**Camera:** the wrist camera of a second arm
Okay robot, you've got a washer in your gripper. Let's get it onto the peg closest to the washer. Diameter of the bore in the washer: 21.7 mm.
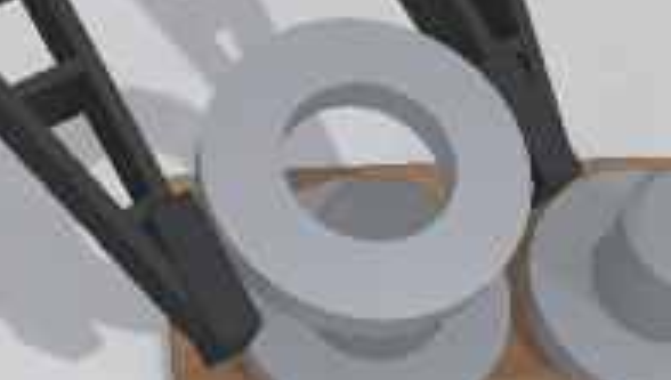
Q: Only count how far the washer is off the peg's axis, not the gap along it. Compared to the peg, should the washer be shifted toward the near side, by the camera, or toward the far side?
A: Toward the far side, 2 mm.
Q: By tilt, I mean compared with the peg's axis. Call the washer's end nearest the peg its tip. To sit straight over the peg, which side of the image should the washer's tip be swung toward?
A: Right
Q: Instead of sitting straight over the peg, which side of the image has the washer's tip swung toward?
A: Left
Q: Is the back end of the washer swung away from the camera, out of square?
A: No
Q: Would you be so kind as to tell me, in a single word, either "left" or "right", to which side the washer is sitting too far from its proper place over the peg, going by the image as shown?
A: left
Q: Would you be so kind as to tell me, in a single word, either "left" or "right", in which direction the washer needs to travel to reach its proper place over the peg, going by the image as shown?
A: right
